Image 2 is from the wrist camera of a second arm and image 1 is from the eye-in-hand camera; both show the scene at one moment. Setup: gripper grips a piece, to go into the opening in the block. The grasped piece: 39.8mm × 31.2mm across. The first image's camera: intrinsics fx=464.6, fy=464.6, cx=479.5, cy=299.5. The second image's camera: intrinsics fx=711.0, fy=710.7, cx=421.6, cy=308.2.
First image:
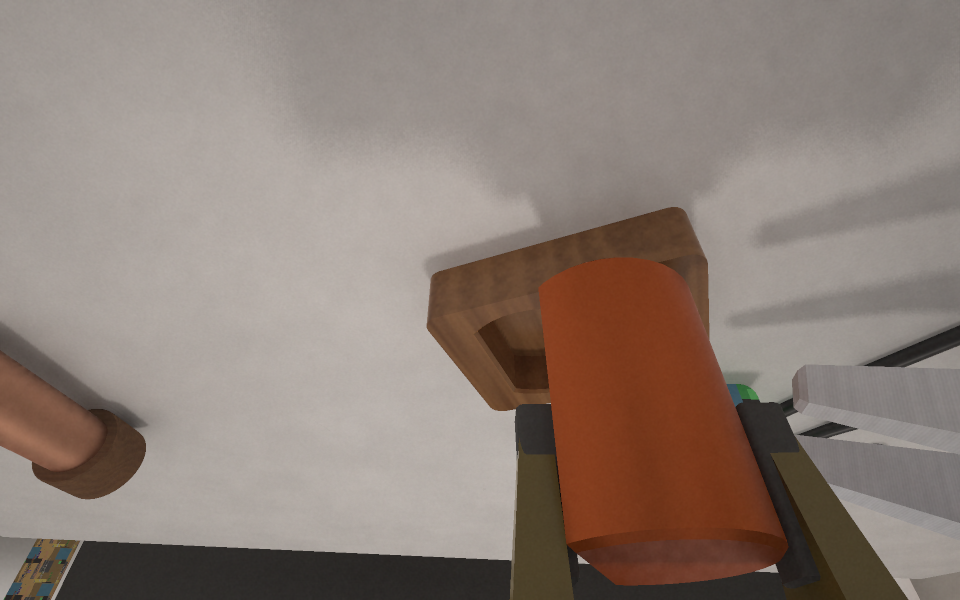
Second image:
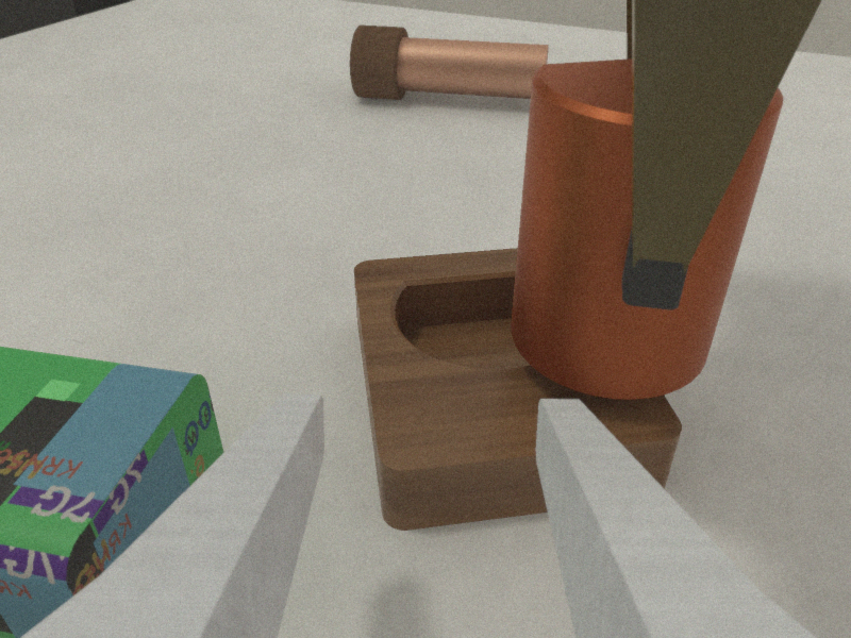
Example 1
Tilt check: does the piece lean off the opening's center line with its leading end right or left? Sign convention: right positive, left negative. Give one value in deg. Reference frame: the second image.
0

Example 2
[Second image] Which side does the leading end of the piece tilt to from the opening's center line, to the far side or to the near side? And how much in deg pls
0 degrees

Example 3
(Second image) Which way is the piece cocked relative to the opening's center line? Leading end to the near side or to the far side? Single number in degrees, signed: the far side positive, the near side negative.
0

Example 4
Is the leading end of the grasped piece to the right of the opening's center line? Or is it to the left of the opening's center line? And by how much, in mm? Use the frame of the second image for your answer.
26.7 mm right

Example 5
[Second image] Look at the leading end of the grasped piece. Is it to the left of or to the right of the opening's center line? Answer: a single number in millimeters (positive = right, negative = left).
26.7

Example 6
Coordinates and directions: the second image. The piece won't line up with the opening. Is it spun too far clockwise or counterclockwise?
It's spun 2° too far counterclockwise.

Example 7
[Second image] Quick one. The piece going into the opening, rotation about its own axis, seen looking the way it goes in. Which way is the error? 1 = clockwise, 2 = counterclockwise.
2

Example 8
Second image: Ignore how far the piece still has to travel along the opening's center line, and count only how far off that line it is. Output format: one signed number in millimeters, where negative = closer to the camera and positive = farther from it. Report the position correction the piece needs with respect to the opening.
12.9

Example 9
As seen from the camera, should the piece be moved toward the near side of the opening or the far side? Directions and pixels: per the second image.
far
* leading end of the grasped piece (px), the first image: (603, 312)
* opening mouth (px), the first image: (539, 356)
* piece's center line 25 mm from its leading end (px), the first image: (623, 405)
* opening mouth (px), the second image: (486, 306)
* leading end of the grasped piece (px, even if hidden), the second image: (606, 338)
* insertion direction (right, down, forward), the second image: [0.00, 0.81, 0.58]
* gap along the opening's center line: 4.6 mm
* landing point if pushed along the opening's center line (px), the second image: (602, 355)
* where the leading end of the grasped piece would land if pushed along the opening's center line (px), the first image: (600, 297)
